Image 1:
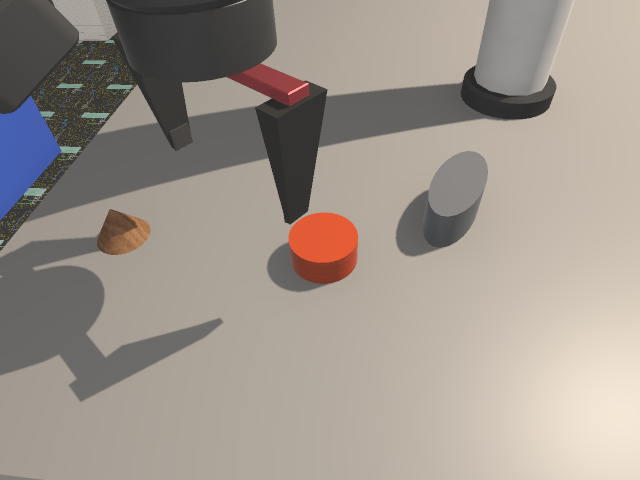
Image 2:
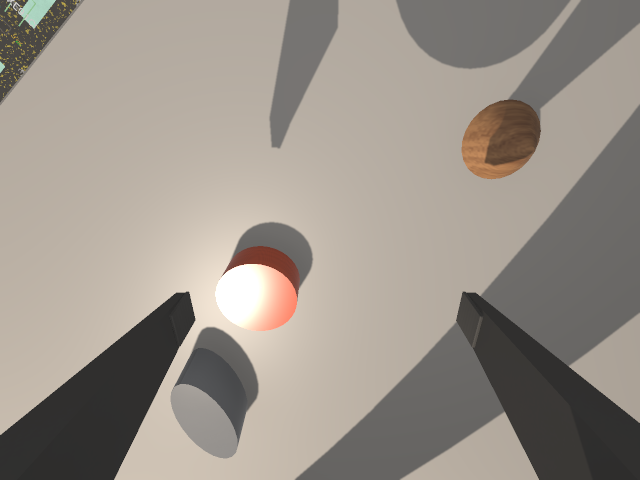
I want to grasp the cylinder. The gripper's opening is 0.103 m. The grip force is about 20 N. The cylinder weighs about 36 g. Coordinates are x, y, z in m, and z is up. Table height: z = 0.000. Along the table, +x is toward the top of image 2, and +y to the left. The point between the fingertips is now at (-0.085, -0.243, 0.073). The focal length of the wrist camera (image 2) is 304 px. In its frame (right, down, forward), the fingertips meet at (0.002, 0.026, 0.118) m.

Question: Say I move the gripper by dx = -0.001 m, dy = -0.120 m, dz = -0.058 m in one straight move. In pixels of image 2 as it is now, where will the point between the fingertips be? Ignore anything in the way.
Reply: (540, 243)

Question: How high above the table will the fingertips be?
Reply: 0.015 m

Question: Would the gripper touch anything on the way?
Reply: No.
